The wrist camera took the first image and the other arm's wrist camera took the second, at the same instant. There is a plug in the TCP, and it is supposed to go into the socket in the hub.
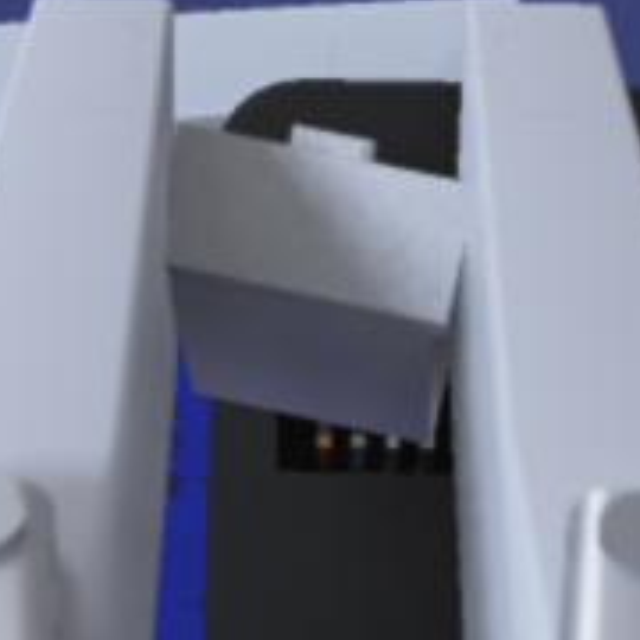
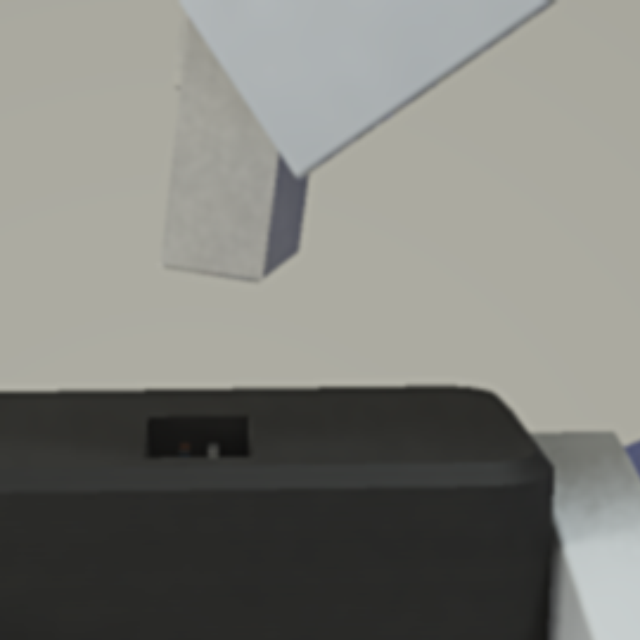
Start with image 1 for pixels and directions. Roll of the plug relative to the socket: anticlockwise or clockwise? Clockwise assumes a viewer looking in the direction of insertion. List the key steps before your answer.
Across its leading end, its midline runs from [208, 337] to [443, 389]
Matched to the socket, that would run from [205, 362] to [446, 363]
So it's rolled about 13° clockwise
=> Clockwise

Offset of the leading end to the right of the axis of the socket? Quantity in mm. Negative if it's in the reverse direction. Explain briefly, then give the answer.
Leading end at [325, 363], socket at [393, 415]
Gap along the axis ≈ 12.3 mm
Pushed straight in, it lands at [323, 451]
Its miss has a component of 68.4 px to the left
Scale that way ≈ 17.4 px/mm
Offset = 68.4 / 17.4 = 3.9 mm
=> -3.9

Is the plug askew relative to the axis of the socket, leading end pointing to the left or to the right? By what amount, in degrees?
2° right

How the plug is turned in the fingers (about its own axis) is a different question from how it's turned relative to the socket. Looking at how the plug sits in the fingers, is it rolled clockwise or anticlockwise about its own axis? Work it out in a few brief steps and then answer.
Across its leading end, its midline runs from [208, 337] to [443, 389]
Square in the fingers, that would run from [205, 362] to [446, 364]
So it's rolled about 12° clockwise
=> Clockwise

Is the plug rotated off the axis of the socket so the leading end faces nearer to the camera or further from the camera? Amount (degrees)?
8° further

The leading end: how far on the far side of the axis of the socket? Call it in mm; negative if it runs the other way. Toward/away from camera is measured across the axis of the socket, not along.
-2.5

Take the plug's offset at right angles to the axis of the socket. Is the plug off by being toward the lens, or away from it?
Toward the lens, 2.5 mm.
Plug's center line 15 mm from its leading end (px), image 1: [316, 275]
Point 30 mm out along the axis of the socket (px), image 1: [412, 172]
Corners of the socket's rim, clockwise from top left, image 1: [276, 356], [512, 360], [513, 475], [273, 471]
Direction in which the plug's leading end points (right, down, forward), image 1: [0.03, 0.29, 0.96]
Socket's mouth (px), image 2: [198, 435]
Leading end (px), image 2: [231, 262]
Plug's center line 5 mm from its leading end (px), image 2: [241, 184]
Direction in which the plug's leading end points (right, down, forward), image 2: [-0.12, 0.94, 0.33]
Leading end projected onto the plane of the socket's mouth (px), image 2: [233, 447]
